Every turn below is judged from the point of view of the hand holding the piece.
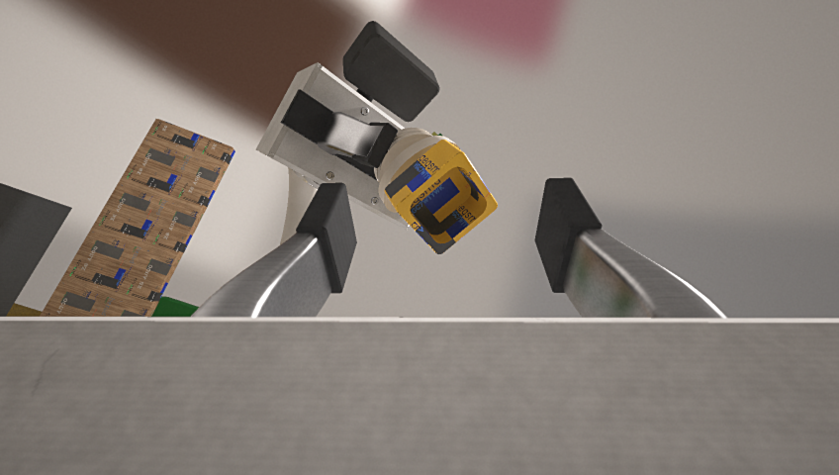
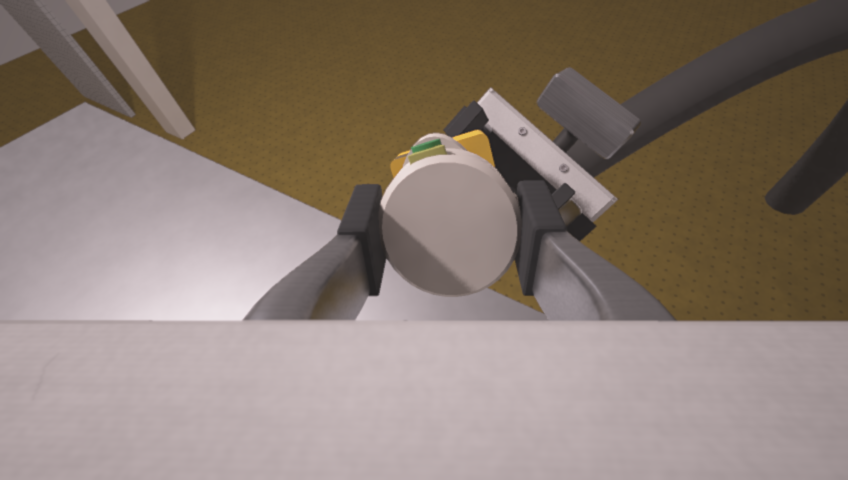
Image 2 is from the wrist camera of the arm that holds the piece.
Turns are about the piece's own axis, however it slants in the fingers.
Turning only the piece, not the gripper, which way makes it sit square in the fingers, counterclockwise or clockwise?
Clockwise
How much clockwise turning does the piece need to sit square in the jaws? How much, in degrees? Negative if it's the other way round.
15.1
